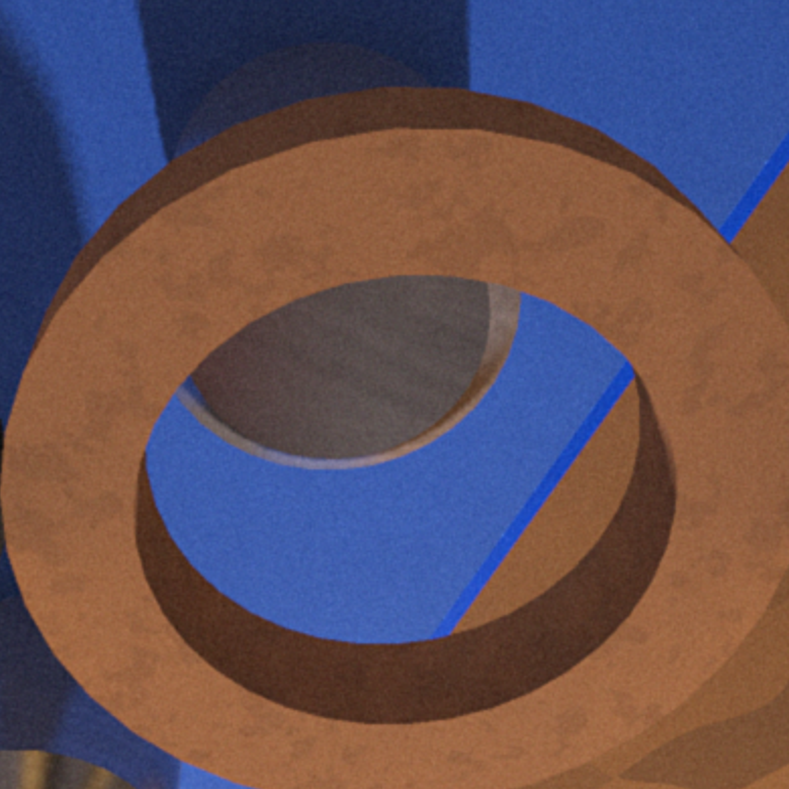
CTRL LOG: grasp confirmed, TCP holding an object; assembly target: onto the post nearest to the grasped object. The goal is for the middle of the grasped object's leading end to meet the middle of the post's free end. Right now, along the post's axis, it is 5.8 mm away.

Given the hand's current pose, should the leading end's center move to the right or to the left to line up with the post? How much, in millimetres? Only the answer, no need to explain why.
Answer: 2.2 mm left

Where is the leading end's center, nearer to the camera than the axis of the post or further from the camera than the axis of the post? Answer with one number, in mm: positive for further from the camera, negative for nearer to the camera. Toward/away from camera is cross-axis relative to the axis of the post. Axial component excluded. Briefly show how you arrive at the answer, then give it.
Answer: Leading end at [391, 453], post at [333, 326]
Gap along the axis ≈ 5.8 mm
Pushed straight on, it lands at [383, 401]
Its miss has a component of 80.9 px further from the camera
Scale that way ≈ 15.91 px/mm
Offset = 80.9 / 15.91 = 5.1 mm
So: +5.1

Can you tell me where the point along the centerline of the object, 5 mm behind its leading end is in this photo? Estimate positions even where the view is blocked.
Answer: [400, 506]

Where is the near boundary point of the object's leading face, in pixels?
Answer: [348, 90]

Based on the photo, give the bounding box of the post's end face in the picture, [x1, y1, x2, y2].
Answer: [178, 174, 489, 458]

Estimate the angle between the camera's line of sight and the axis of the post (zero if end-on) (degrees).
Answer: 26
